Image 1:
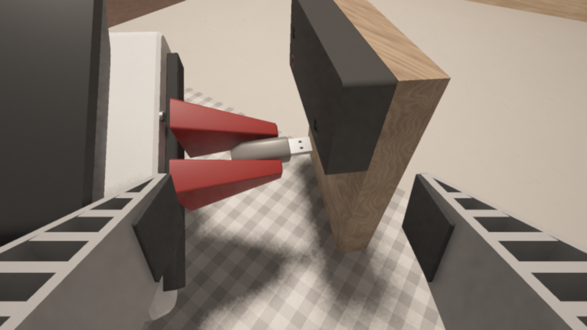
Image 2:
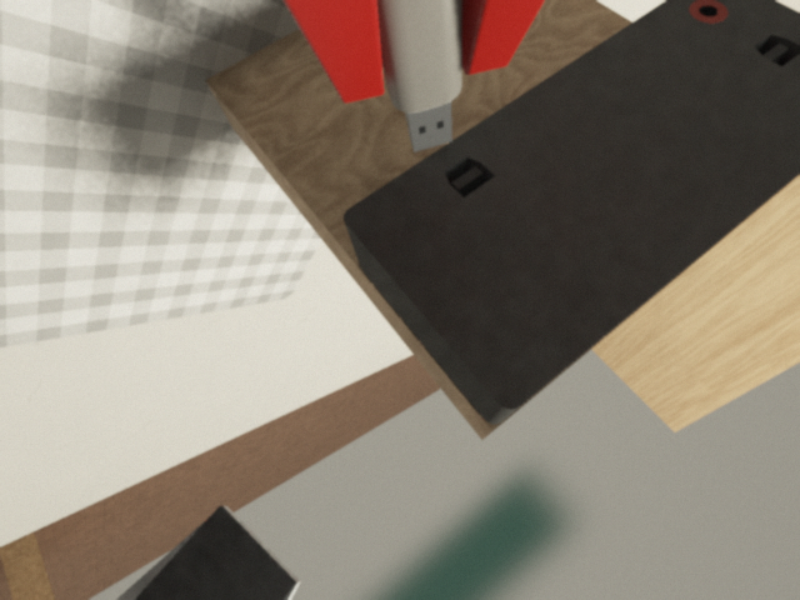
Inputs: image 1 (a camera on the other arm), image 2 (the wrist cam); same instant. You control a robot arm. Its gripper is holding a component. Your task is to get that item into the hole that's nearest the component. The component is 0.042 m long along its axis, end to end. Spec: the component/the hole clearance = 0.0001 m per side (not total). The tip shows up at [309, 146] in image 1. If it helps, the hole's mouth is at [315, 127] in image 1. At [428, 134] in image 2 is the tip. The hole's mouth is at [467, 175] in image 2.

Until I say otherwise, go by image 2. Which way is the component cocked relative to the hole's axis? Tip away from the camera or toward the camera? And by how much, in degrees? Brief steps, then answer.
If it were straight, the component would be seen about 45° from end-on
It's seen about 42° from end-on
Its tail end leans 45 - 42 = 3° toward the camera, so its tip points away from the camera
Answer: 3° away

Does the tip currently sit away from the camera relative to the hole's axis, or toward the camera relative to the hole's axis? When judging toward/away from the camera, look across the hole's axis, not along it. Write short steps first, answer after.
Image 2: tip at [428, 134], hole at [467, 175]
Image 1: tip at [309, 146], hole at [315, 127]
Let g be the gap along the axis, d the offset away from image 2's camera, and s the offset to the right in image 2
s ≈ -8.2 mm
In image 2 it looks 7.6 mm out along the axis: 0.64 g + 0.77 d + 0.06 s = 7.6
In image 1 it looks 3.8 mm out along the axis: 0.97 g + 0.23 d + 0.04 s = 3.8
Solving: g = 2.2 mm, d = 8.7 mm
Answer: away

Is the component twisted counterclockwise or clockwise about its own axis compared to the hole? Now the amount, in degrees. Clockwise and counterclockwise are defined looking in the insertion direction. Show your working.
Across its tip, its midline runs from [409, 139] to [447, 128]
Matched to the hole, that would run from [413, 145] to [443, 123]
So it's rolled about 24° clockwise
Answer: 24° clockwise
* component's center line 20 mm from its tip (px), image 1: [273, 151]
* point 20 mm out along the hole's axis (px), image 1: [276, 130]
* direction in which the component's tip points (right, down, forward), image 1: [0.97, -0.14, 0.20]
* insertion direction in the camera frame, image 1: [0.99, -0.09, 0.14]
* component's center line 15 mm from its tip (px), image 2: [422, 72]
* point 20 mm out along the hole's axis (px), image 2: [476, 90]
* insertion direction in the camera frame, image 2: [0.08, 0.39, 0.92]
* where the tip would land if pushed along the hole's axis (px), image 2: [428, 141]
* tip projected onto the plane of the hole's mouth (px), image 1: [313, 145]

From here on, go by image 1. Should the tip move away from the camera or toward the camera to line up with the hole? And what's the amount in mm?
7.6 mm toward

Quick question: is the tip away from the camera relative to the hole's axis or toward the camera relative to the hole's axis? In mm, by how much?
7.6 mm away
